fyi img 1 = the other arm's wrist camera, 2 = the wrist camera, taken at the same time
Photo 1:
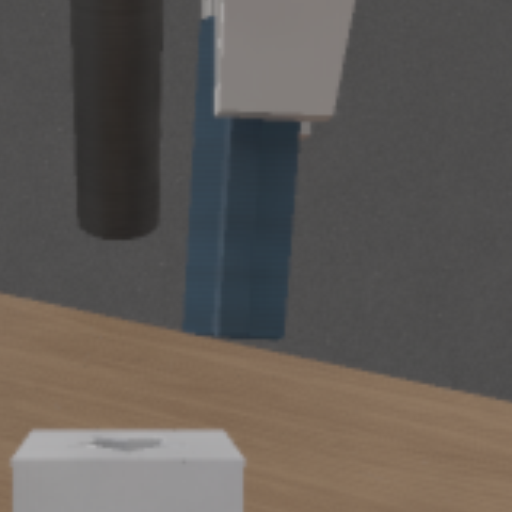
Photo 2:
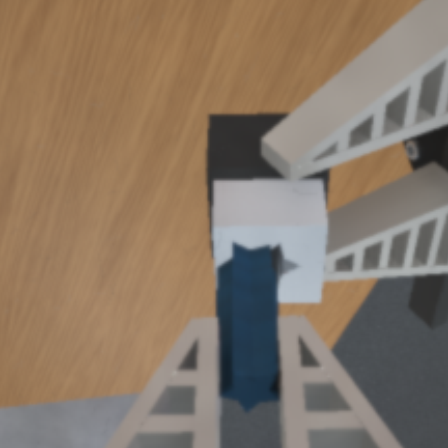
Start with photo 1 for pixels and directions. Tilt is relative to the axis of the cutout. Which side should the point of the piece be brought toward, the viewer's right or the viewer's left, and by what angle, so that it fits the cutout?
The viewer's right, 3°

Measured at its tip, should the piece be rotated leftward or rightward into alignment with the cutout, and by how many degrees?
Rightward, 3°

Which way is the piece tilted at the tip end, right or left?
Left

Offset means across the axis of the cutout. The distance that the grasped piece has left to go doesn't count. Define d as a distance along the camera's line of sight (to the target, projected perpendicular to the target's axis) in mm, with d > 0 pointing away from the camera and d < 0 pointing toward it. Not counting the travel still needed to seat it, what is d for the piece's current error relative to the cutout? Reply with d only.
4

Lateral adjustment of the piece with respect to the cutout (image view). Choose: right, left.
Left
